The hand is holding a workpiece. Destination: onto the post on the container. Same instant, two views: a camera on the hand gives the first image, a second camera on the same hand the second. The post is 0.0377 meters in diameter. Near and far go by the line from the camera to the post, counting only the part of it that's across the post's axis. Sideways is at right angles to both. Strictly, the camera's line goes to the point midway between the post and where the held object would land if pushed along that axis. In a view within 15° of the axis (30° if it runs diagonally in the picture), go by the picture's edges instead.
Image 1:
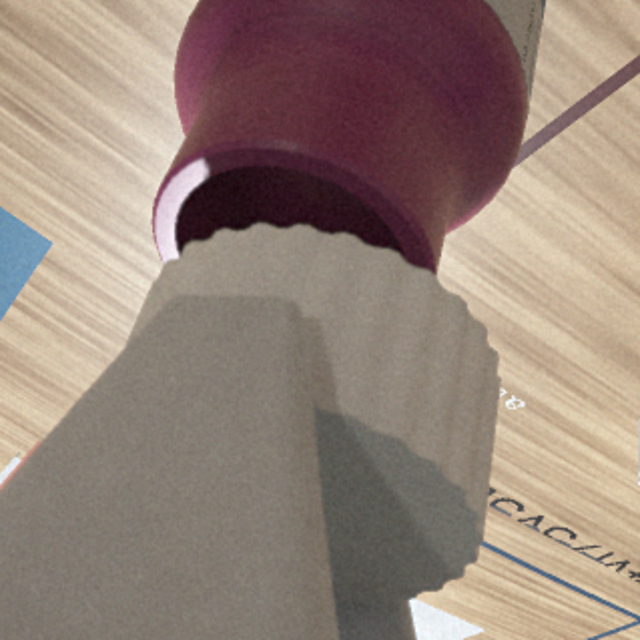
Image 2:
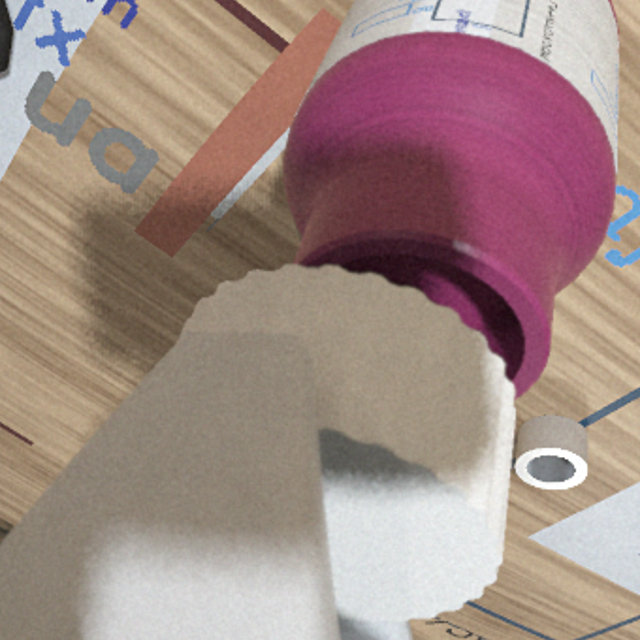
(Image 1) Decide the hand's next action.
Move the workpiece 7 mm left. Then guide it straight on.

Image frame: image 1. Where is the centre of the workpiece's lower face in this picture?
(319, 359)

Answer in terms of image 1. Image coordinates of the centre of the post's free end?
(288, 261)

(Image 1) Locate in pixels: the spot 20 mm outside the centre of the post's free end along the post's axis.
(247, 387)

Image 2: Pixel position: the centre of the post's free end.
(412, 338)

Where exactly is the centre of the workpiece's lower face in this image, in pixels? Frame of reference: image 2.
(344, 392)

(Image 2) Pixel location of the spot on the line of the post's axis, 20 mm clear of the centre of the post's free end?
(388, 458)

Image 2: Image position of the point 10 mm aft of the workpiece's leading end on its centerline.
(328, 457)

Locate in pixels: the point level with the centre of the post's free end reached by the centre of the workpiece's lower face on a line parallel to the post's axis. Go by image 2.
(363, 319)

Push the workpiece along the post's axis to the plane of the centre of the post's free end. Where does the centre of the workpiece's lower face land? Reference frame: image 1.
(341, 282)
